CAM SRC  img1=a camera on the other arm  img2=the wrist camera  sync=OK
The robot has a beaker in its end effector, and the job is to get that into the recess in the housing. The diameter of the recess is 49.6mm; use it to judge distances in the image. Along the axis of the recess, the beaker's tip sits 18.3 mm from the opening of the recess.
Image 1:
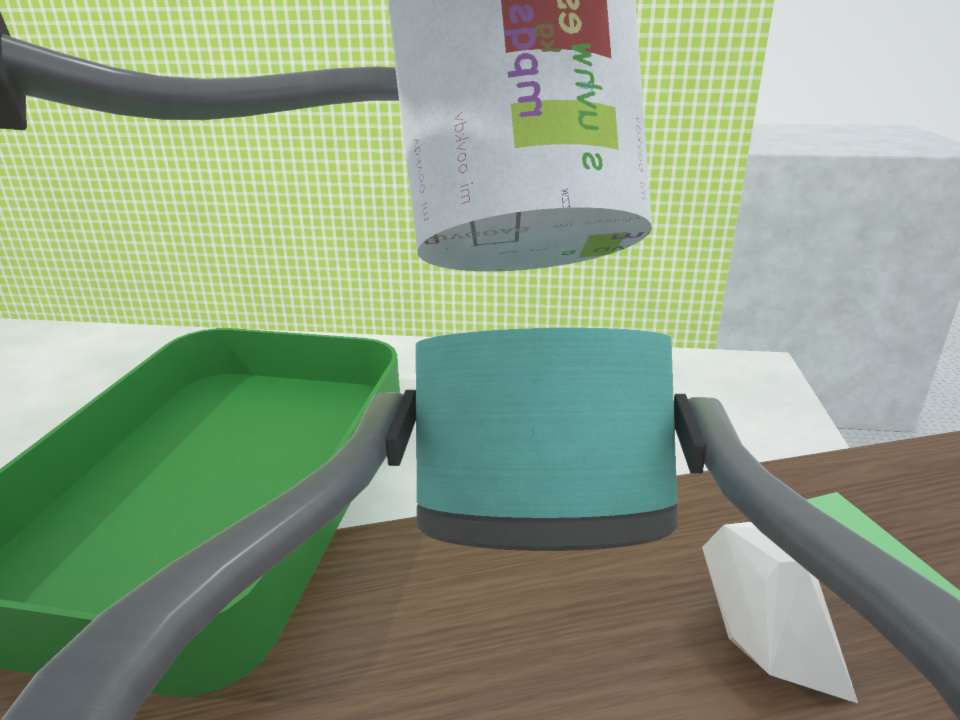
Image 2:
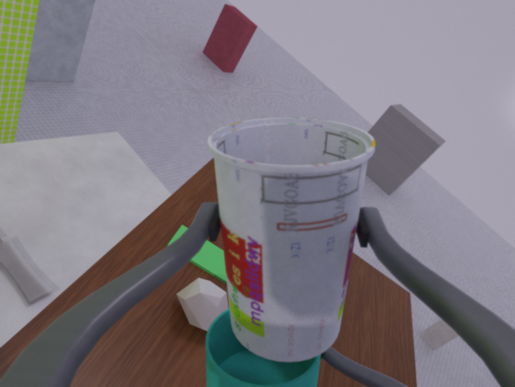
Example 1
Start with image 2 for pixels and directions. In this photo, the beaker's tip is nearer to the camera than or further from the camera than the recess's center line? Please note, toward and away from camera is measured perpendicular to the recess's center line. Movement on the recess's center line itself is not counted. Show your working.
Image 2: tip at (285, 316), recess at (263, 338)
Image 1: tip at (533, 244), recess at (541, 343)
Let g be the gap along the axis, d the offset away from image 2's camera, and s the offset to the right in image 2
s ≈ 8.7 mm
In image 2 it looks 8.9 mm out along the axis: 0.73 g + 0.68 d - 0.02 s = 8.9
In image 1 it looks 19.3 mm out along the axis: 0.99 g - 0.05 d + 0.09 s = 19.3
Solving: g = 18.4 mm, d = -6.4 mm
Answer: nearer

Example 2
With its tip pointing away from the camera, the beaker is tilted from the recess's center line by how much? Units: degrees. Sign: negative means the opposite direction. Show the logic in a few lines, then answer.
Tip at (285, 316)
50 mm back along its center line: (288, 209)
If it were straight, that would be at (293, 206)
The difference has a component of 3.7 px nearer to the camera
At about 1.11 px/mm, that's 3.7 / 1.11 = 3.3 mm
Its back end leans asin(3.3 / 50) = 4° that way, so its tip points further from the camera
Answer: 4

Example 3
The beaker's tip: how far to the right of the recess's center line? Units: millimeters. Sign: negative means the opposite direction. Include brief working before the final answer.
Tip at (285, 316), recess at (263, 338)
Gap along the axis ≈ 18.3 mm
Pushed straight in, it lands at (282, 350)
Its miss has a component of 19.7 px to the right
Scale that way ≈ 2.26 px/mm
Offset = 19.7 / 2.26 = 8.7 mm
Answer: 8.7

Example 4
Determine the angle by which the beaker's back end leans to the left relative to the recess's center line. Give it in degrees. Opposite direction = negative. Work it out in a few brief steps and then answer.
Tip at (285, 316)
50 mm back along its center line: (288, 209)
If it were straight, that would be at (293, 206)
The difference has a component of 5.0 px to the left
At about 2.77 px/mm, that's 5.0 / 2.77 = 1.8 mm
Its back end leans asin(1.8 / 50) = 2° that way, so its tip points to the right
Answer: 2
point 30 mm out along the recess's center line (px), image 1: (538, 202)
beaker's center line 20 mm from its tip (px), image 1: (523, 145)
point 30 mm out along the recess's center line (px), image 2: (266, 282)
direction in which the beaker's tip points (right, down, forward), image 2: [0.01, 0.90, 0.43]
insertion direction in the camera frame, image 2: [-0.03, 0.93, 0.37]
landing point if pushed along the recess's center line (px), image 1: (535, 338)
